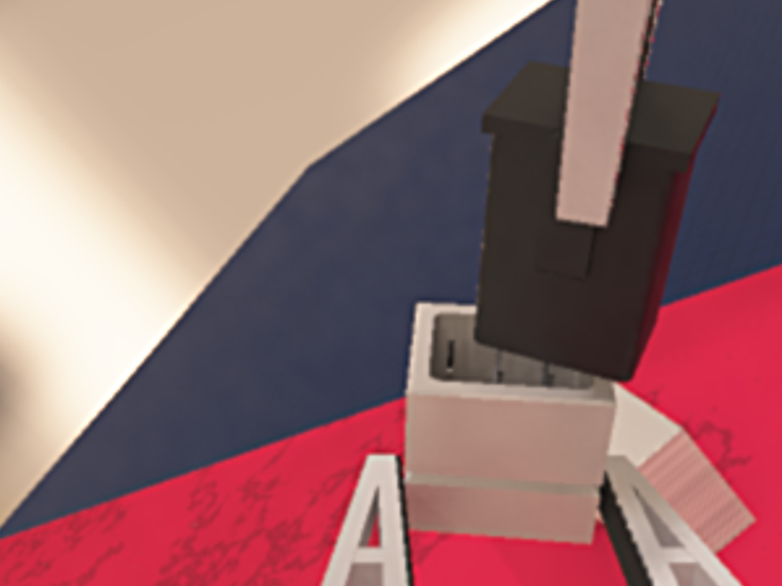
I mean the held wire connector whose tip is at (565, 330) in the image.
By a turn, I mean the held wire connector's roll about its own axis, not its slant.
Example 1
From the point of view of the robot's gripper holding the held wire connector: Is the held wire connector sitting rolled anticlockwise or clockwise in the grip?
clockwise

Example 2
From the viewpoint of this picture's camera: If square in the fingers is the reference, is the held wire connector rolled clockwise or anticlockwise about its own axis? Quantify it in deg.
7 degrees clockwise

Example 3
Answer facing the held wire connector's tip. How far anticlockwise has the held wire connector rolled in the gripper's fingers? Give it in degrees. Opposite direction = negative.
+7

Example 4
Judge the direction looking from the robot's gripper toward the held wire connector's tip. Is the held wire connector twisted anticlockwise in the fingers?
no
